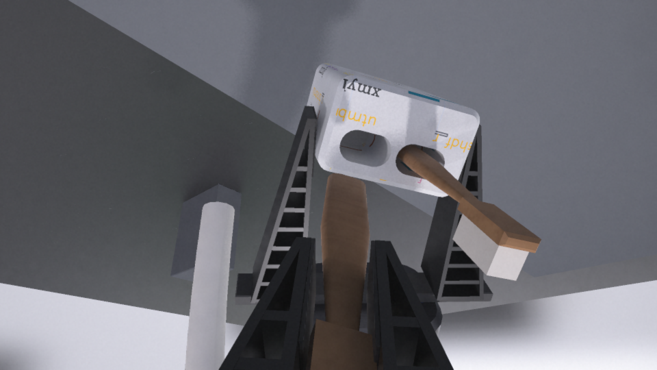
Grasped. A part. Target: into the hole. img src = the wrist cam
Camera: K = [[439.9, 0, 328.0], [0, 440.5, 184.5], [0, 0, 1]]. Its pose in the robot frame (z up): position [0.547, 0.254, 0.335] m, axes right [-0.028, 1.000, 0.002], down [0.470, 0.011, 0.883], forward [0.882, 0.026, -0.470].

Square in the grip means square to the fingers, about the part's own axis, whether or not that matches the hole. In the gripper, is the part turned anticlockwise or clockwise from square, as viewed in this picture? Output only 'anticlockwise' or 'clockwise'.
clockwise
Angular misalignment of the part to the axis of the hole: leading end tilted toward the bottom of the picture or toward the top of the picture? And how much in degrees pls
1° up
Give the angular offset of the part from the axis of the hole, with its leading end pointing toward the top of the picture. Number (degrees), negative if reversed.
1
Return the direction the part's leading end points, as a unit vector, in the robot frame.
[0.66, 0.07, -0.75]
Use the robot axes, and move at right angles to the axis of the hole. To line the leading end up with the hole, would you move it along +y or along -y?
+y
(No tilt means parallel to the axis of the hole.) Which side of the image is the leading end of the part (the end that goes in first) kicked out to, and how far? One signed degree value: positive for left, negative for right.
-12°
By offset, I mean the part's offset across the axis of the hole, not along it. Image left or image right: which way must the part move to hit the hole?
Image right
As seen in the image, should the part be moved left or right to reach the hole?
Right
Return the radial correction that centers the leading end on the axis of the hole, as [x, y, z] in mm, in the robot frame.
[-4.1, 10.6, -5.7]
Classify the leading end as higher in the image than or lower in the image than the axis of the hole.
lower
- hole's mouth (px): (365, 148)
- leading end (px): (346, 180)
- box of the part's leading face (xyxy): [335, 173, 357, 186]
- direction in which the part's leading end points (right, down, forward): [0.05, -0.35, 0.94]
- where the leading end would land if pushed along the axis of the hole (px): (338, 166)
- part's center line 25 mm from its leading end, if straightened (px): (362, 206)
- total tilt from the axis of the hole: 12°
